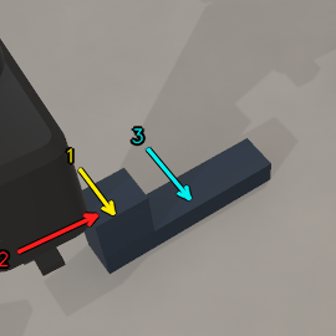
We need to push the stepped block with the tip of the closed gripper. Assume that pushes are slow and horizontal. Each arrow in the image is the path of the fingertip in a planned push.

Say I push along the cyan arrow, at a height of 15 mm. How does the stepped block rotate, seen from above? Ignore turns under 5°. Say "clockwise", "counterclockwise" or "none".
clockwise
